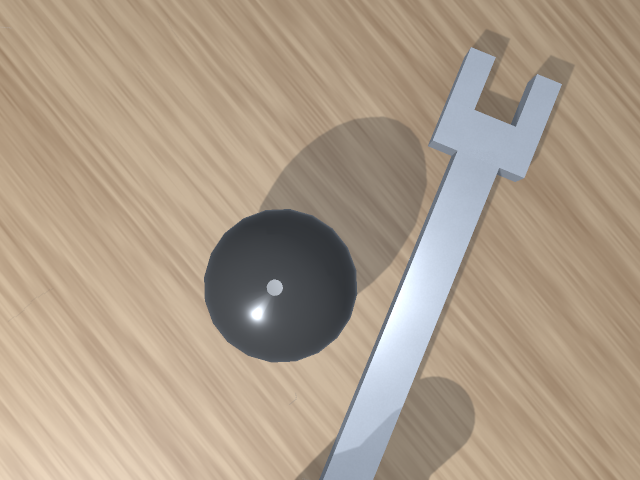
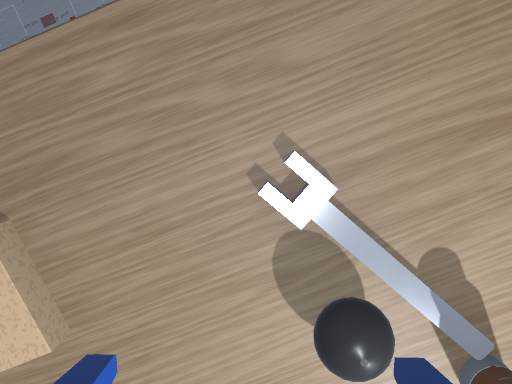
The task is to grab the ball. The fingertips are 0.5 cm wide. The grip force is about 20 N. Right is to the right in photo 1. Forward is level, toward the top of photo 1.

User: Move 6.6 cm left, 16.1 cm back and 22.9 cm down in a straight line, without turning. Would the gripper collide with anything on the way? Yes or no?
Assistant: Yes
